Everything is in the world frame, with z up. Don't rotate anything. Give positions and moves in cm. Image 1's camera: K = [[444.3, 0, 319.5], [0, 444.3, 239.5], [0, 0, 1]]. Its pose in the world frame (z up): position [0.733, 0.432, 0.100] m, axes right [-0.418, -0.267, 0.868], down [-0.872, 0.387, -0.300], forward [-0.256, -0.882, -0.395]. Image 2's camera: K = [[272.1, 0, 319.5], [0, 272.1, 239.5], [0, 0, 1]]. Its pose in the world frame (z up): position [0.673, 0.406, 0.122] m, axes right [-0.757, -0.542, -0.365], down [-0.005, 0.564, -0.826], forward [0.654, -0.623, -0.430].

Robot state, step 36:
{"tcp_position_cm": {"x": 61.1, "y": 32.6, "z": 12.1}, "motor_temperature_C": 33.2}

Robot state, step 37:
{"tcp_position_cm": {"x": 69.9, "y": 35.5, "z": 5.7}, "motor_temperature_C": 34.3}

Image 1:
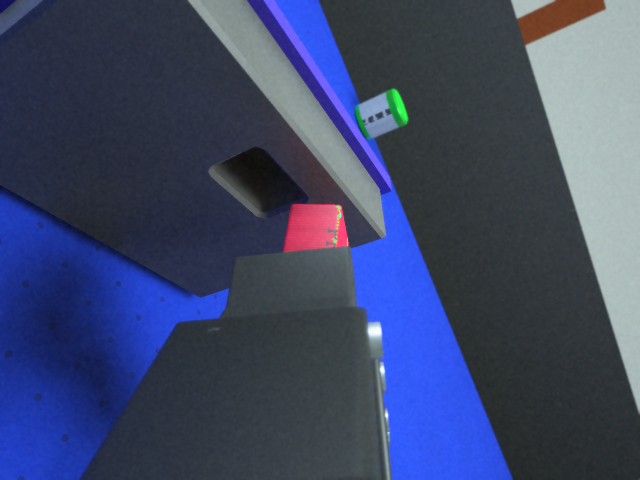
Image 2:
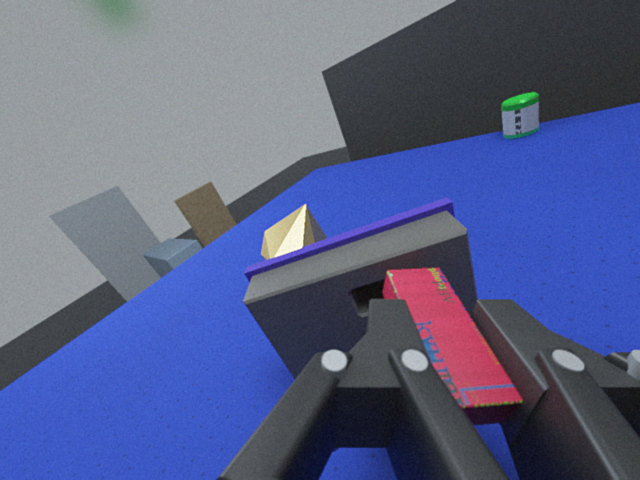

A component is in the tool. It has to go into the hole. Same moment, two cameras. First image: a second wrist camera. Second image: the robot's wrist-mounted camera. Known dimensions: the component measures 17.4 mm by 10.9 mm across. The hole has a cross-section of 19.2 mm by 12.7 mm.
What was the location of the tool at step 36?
{"x": 61.1, "y": 32.6, "z": 12.1}
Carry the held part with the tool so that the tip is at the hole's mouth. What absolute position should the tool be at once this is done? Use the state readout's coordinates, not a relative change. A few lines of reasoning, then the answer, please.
Now at {"x": 69.9, "y": 35.5, "z": 5.7}
Move by {"x": 1.4, "y": 0.1, "z": -0.9}
x: 69.9 + 1.4 = 71.3
y: 35.5 + 0.1 = 35.6
z: 5.7 - 0.9 = 4.8
=> {"x": 71.3, "y": 35.6, "z": 4.8}
